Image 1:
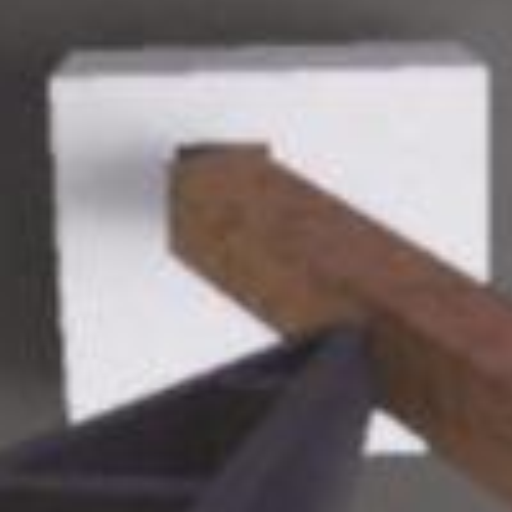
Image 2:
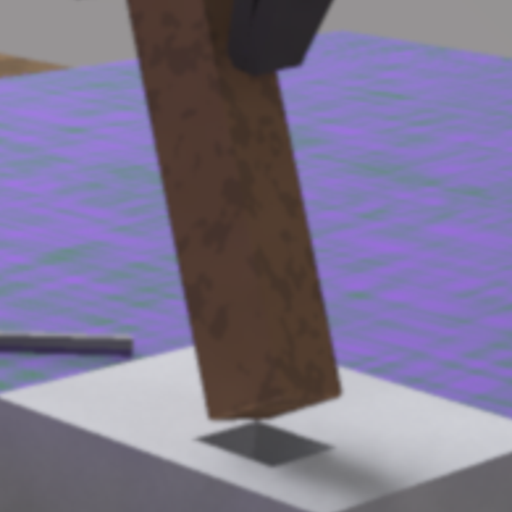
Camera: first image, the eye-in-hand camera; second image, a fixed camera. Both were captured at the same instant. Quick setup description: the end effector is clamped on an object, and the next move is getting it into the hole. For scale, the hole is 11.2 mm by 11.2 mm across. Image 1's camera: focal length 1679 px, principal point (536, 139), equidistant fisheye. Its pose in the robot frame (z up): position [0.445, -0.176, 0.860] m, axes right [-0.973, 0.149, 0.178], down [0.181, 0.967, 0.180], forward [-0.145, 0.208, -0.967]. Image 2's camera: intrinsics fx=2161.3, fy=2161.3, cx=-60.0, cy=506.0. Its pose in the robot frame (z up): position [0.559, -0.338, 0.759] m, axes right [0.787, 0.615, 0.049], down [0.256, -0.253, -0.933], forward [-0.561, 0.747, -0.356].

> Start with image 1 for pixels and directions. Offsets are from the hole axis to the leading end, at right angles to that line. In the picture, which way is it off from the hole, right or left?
left

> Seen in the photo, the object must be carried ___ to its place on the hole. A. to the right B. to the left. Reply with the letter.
A

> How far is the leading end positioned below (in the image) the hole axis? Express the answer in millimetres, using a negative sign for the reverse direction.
0

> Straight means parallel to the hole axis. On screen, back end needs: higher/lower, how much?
Higher, 9°

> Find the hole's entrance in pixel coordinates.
(221, 192)

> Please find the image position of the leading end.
(208, 198)

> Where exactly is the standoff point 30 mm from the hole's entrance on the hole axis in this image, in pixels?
(219, 262)

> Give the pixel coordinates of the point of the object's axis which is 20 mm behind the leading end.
(309, 265)

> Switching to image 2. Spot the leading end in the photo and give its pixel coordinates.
(276, 409)

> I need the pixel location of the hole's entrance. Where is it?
(264, 443)

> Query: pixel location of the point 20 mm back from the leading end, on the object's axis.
(240, 230)

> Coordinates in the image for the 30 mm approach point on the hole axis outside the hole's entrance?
(294, 170)

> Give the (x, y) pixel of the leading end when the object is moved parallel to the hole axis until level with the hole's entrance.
(272, 447)

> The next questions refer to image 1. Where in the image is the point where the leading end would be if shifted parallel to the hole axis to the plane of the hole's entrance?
(208, 189)
